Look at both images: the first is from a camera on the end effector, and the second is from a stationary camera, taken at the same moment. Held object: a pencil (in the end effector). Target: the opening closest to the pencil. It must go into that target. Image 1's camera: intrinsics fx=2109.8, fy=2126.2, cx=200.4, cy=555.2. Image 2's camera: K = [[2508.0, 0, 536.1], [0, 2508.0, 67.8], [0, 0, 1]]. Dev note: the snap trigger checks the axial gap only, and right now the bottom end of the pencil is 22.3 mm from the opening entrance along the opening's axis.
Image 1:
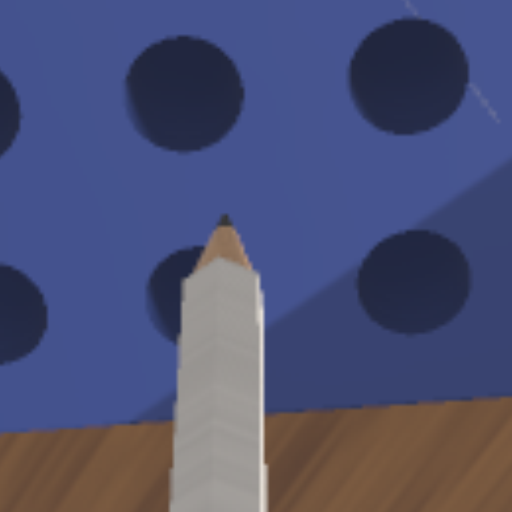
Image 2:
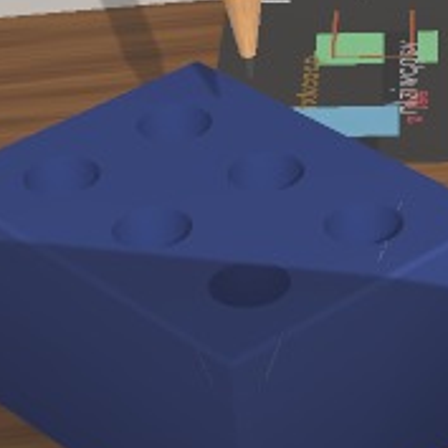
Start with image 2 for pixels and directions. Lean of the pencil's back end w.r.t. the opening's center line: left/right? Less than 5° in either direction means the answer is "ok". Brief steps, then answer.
Leading end at (250, 77)
10 mm back along its center line: (245, 24)
If it were straight, that would be at (246, 24)
The difference has a component of 1.3 px left
At about 6.09 px/mm, that's 1.3 / 6.09 = 0.2 mm
Its back end leans asin(0.2 / 10) = 1° that way, so its leading end points right
Final answer: ok
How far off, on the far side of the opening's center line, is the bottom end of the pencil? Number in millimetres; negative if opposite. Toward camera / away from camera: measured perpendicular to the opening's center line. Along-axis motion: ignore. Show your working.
Image 2: leading end at (250, 77), opening at (265, 171)
Image 1: leading end at (225, 218), opening at (183, 95)
Let g be the gap along the axis, d the offset away from image 2's camera, and s the offset to the right in image 2
s ≈ -1.5 mm
In image 2 it looks 15.9 mm out along the axis: 0.86 g + 0.51 d = 15.9
In image 1 it looks 4.6 mm across the axis (right is positive): -0.84 d + 0.54 s = 4.6
Solving: g = 22.3 mm, d = -6.4 mm
Final answer: -6.4
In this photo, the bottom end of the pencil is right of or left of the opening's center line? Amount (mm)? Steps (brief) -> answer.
Leading end at (250, 77), opening at (265, 171)
Gap along the axis ≈ 22.3 mm
Pushed straight in, it lands at (258, 191)
Its miss has a component of 8.7 px left
Scale that way ≈ 5.83 px/mm
Offset = 8.7 / 5.83 = 1.5 mm
Final answer: 1.5 mm left
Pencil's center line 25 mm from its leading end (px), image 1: (222, 331)
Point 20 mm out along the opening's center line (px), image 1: (182, 166)
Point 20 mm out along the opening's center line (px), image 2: (258, 70)
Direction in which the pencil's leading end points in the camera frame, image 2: [0.03, 0.88, 0.47]
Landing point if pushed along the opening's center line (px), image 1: (223, 136)
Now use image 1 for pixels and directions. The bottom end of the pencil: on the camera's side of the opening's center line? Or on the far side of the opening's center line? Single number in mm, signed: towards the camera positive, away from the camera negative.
-4.8
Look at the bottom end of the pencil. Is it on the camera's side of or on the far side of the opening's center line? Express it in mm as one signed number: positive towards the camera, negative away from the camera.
-4.8
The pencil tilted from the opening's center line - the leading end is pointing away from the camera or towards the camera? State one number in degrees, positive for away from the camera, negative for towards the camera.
-1
